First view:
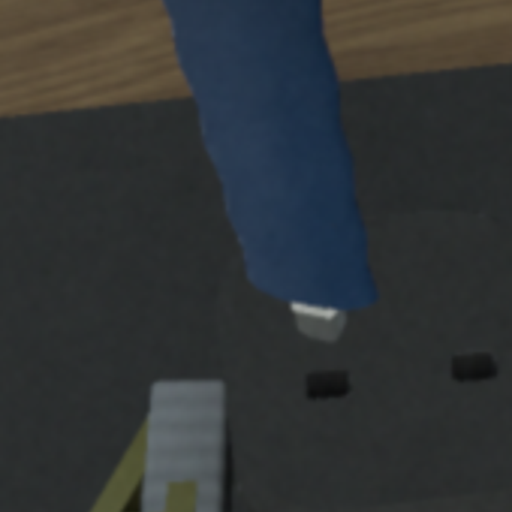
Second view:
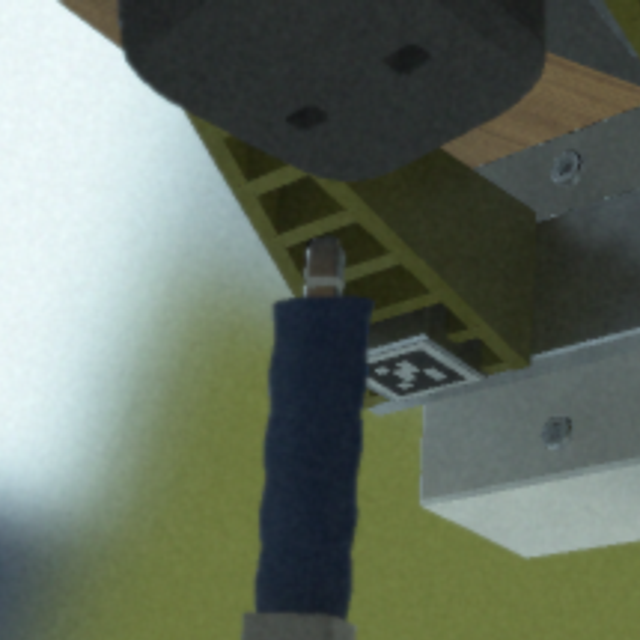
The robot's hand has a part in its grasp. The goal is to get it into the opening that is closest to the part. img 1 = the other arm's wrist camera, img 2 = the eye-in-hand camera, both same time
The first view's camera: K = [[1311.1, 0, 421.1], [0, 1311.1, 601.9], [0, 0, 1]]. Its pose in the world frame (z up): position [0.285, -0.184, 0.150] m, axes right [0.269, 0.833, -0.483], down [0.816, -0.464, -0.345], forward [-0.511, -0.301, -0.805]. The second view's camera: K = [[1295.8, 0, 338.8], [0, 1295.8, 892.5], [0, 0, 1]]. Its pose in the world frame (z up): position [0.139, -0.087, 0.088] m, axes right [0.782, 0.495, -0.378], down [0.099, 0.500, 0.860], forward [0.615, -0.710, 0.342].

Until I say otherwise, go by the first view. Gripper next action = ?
Tilt the part's back end 6° to the right, pivoting on its tip. Turn it 27° anticlockwise, as seen from its back end. Shift the part 2.7 mm away from the viewer. Then push it straight in.
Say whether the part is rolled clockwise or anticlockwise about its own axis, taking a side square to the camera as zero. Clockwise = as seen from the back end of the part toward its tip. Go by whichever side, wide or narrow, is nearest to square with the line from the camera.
clockwise
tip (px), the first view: [324, 331]
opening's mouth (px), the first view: [327, 383]
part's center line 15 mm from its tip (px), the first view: [291, 203]
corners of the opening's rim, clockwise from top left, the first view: [302, 372], [347, 367], [351, 394], [306, 399]
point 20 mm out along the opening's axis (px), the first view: [313, 228]
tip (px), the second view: [326, 240]
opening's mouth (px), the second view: [307, 119]
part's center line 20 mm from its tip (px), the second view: [312, 445]
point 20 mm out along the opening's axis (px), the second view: [307, 324]
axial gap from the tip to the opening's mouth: 10.9 mm
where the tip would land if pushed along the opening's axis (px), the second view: [327, 129]
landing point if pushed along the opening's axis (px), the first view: [331, 408]
